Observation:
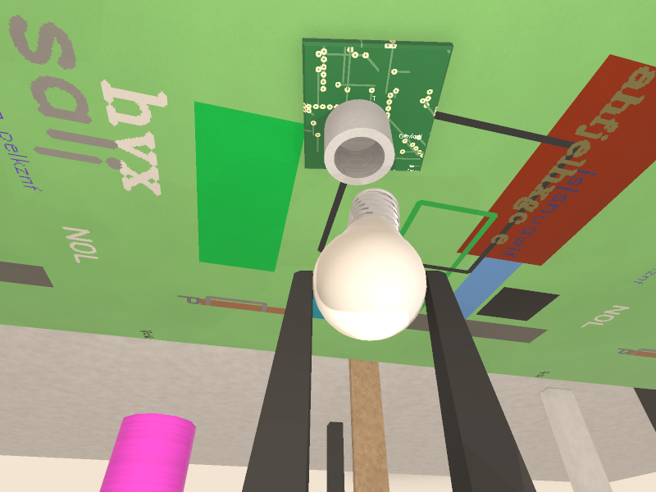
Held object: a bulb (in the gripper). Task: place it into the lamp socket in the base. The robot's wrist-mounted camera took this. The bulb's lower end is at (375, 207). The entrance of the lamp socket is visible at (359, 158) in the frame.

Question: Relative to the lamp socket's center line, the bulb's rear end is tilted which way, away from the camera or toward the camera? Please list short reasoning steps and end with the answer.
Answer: If it were straight, the bulb would be seen about 45° from end-on
It's seen about 35° from end-on
Its rear end leans 45 - 35 = 10° toward the camera, so its leading end points away from the camera
Answer: toward
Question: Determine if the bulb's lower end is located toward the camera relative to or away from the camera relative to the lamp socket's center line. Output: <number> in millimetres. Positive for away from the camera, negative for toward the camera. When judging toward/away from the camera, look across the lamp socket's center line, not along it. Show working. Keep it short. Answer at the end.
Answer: Leading end at (375, 207), lamp socket at (359, 158)
Gap along the axis ≈ 14.7 mm
Pushed straight in, it lands at (371, 174)
Its miss has a component of 16.9 px away from the camera
Scale that way ≈ 2.61 px/mm
Offset = 16.9 / 2.61 = 6.5 mm
Answer: 6.5
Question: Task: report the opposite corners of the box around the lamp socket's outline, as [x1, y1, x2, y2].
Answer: [334, 136, 384, 178]
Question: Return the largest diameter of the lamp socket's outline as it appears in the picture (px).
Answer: 51
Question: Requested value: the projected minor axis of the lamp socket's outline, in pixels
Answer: 41
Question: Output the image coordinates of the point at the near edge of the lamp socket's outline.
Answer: (356, 137)
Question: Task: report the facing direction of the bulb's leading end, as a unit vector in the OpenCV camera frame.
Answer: [0.14, -0.65, 0.75]
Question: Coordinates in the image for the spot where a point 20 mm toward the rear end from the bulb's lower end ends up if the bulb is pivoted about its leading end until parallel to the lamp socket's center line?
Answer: (381, 263)
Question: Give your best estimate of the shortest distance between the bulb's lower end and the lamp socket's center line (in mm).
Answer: 7.2
